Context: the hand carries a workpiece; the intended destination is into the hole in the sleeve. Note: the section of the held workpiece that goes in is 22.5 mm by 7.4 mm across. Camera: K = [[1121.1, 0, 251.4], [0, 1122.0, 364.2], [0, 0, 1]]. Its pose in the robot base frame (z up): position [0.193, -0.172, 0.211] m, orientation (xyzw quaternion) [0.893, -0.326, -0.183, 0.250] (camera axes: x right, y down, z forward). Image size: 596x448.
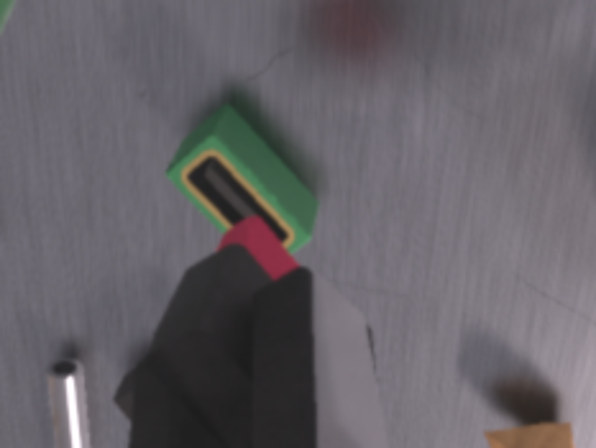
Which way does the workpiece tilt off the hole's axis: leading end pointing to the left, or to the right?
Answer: Right

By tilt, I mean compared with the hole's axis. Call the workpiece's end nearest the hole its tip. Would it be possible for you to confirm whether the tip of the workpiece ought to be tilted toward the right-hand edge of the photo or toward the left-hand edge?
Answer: It ought to be tilted toward the left-hand edge.

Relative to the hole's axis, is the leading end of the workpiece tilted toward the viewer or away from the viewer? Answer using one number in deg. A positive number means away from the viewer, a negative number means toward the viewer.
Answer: -5

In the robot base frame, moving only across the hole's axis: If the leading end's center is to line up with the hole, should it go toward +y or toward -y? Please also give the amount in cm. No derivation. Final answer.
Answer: 0.22 cm +y

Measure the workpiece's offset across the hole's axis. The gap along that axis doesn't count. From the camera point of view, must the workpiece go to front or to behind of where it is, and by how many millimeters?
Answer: To behind, 14.6 mm

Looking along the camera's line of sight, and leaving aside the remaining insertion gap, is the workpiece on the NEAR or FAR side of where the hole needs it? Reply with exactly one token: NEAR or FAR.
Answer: NEAR

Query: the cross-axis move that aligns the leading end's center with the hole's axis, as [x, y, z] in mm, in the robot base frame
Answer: [-18.3, 2.2, 0.0]

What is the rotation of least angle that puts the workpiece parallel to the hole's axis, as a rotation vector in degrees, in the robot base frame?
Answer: [0, 6, 0]

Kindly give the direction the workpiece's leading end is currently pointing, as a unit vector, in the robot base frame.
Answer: [0.11, 0.00, -0.99]

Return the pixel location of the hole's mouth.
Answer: (238, 206)

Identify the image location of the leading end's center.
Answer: (282, 275)

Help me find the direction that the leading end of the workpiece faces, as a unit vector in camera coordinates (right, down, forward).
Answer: [0.24, -0.62, 0.75]

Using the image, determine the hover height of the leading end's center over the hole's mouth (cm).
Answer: 4.34

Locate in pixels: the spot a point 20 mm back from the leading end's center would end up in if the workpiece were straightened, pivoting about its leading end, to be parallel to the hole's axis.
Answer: (263, 344)

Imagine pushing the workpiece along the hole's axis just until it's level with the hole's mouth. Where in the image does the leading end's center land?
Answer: (315, 160)
